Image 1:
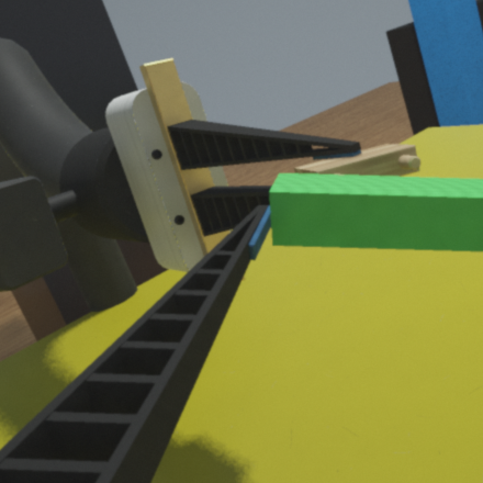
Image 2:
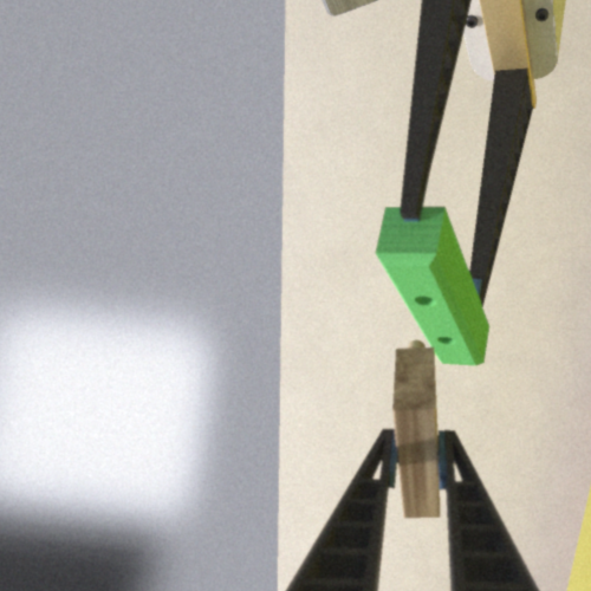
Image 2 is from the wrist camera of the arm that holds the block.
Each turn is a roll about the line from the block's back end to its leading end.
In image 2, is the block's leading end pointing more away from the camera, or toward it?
Away

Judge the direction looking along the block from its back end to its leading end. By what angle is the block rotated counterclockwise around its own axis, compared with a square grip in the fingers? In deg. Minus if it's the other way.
4.0

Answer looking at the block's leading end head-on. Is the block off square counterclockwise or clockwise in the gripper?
Clockwise

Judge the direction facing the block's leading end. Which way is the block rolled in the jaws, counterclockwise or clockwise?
Clockwise
